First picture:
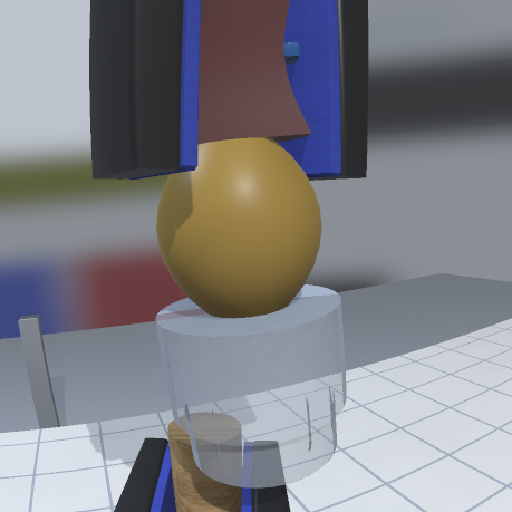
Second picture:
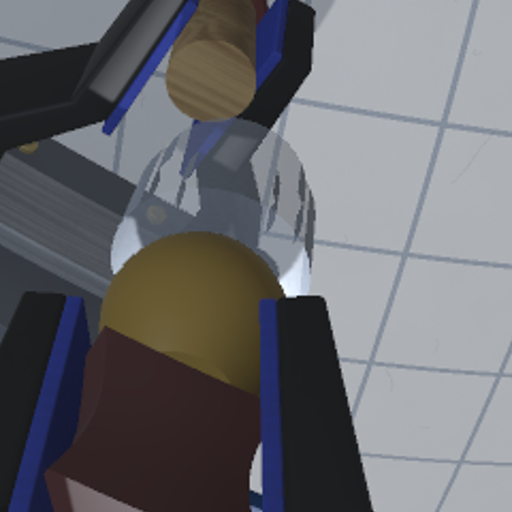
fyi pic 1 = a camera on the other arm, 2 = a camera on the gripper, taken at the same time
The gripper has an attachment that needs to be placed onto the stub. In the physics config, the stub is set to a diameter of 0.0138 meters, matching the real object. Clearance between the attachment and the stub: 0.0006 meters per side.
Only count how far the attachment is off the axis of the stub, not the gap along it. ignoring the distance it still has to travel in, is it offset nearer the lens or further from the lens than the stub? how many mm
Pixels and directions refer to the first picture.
nearer the lens, 12.7 mm
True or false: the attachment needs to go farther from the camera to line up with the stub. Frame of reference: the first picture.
True
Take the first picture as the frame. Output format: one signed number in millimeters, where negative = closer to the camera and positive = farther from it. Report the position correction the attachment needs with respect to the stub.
12.7
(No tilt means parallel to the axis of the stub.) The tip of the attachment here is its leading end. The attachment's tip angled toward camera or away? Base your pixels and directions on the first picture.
away
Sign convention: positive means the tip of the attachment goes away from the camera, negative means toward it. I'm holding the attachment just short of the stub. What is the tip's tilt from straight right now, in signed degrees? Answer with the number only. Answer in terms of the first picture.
3
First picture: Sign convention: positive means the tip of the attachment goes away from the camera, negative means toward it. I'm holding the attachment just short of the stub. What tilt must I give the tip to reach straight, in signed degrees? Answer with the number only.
-3
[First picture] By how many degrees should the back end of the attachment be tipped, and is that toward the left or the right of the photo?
5°, toward the right.
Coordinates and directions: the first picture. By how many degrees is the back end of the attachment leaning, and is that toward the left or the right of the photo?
5°, toward the left.
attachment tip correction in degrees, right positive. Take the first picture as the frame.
-5
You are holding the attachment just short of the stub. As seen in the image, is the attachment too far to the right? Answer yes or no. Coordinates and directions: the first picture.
Yes
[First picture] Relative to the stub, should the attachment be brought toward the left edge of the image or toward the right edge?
It should be brought toward the left edge.
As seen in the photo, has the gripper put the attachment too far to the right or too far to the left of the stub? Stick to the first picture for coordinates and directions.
It has put it too far to the right.
